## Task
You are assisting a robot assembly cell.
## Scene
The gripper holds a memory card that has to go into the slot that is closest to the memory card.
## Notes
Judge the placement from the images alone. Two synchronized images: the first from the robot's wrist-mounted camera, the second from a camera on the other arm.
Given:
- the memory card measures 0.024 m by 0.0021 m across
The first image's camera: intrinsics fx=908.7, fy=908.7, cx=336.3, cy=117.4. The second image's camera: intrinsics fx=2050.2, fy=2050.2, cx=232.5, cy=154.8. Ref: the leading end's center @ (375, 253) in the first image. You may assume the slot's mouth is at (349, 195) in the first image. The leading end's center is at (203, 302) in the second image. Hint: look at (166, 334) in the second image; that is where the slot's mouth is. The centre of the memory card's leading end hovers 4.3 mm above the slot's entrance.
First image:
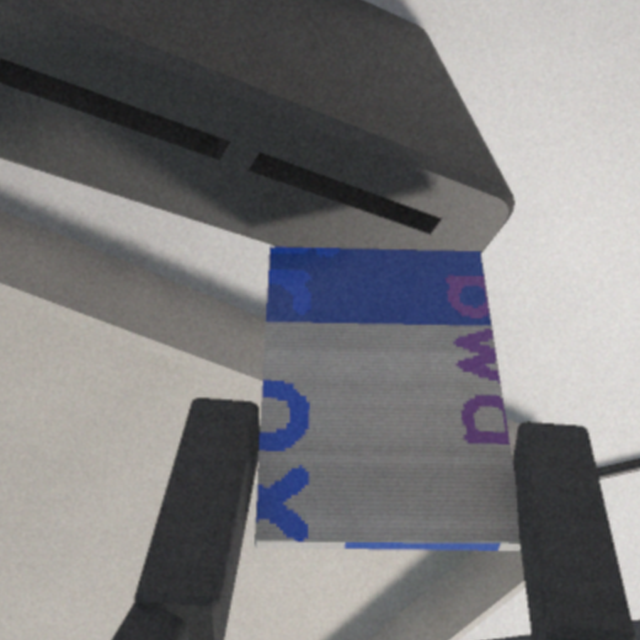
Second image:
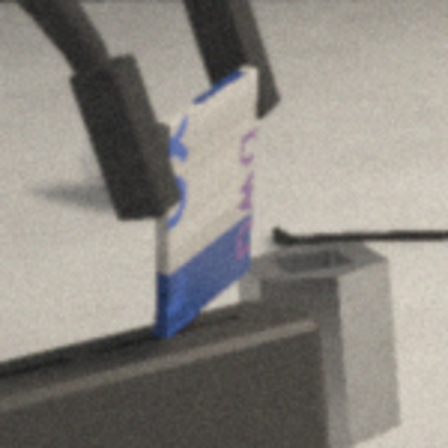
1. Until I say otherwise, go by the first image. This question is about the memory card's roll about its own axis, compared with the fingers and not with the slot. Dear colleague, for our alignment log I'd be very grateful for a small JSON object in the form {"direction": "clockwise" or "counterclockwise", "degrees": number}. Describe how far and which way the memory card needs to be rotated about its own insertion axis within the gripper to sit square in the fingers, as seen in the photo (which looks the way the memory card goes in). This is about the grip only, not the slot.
{"direction": "counterclockwise", "degrees": 3}

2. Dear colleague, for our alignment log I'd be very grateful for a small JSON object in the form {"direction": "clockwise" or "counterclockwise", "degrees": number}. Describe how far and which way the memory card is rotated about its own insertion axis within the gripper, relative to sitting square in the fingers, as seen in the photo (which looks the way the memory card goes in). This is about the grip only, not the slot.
{"direction": "clockwise", "degrees": 3}

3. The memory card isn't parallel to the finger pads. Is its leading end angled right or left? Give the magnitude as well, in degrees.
Left, 5°

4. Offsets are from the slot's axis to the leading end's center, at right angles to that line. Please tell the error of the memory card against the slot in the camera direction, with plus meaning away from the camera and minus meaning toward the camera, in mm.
+6 mm

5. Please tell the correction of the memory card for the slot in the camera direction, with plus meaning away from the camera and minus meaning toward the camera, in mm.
-6 mm

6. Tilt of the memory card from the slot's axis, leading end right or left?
Right

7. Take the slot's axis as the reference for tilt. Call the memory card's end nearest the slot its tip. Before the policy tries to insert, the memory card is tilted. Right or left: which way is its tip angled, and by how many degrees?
Right, 11 degrees

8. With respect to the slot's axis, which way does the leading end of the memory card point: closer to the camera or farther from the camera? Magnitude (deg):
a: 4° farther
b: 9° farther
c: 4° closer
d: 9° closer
d

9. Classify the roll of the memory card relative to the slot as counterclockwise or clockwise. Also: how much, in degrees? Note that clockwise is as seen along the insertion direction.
Counterclockwise, 28°

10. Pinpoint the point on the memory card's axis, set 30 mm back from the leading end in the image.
(388, 523)

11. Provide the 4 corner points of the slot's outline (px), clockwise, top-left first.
(259, 151), (442, 218), (430, 234), (247, 170)

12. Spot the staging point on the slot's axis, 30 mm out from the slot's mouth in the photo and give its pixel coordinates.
(411, 407)

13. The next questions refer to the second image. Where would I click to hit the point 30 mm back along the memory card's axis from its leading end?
(208, 107)

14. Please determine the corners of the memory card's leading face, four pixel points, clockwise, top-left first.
(154, 335), (237, 267), (250, 271), (167, 339)

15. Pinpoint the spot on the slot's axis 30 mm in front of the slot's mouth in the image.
(147, 128)

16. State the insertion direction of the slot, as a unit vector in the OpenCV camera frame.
[0.09, 0.98, 0.18]

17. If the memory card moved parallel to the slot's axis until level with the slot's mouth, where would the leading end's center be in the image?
(206, 331)

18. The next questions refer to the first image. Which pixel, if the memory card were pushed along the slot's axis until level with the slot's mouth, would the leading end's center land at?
(367, 228)
